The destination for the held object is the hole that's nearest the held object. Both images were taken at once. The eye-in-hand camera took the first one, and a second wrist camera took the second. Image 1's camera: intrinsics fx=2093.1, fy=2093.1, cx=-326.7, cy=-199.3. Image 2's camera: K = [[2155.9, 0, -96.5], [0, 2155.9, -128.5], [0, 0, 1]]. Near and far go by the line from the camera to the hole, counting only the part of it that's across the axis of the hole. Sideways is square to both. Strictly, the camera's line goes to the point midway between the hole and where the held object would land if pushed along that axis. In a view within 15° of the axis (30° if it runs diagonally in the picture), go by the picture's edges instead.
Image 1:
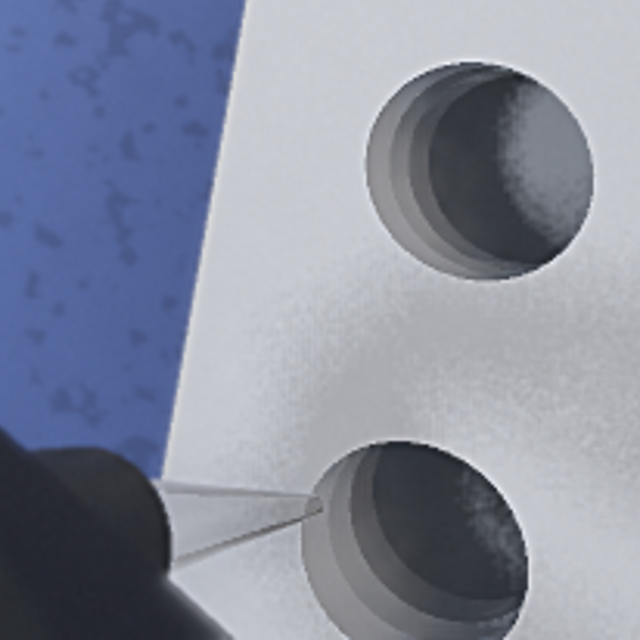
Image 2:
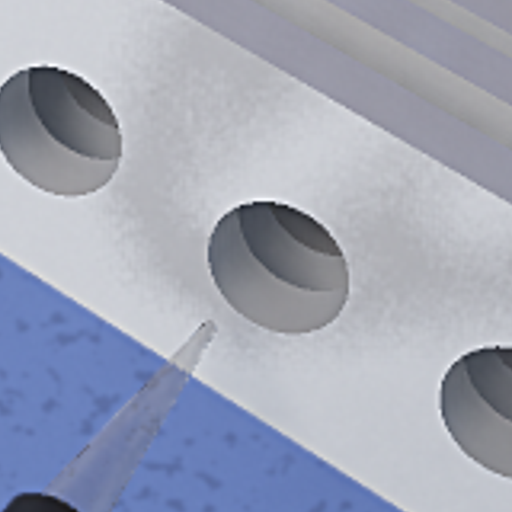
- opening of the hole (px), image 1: (411, 554)
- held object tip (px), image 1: (313, 504)
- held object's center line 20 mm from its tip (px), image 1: (160, 526)
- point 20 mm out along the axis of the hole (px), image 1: (341, 618)
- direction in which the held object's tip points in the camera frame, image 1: [0.62, 0.20, 0.76]
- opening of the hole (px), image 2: (277, 268)
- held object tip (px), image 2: (211, 325)
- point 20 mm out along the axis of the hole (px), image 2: (193, 387)
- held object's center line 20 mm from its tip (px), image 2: (99, 474)
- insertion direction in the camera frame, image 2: [0.48, -0.32, 0.82]
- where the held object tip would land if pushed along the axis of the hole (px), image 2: (234, 294)
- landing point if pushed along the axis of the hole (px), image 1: (334, 491)
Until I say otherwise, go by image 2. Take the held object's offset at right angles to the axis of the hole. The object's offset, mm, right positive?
-2 mm
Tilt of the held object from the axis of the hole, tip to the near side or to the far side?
near side
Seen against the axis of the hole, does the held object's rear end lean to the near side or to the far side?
far side
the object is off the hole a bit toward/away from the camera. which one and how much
away, 5 mm
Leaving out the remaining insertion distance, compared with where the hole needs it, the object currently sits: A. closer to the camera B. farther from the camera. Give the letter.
B
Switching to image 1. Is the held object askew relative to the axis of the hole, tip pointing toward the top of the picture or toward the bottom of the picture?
down
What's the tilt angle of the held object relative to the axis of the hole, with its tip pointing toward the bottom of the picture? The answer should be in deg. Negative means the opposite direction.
+4
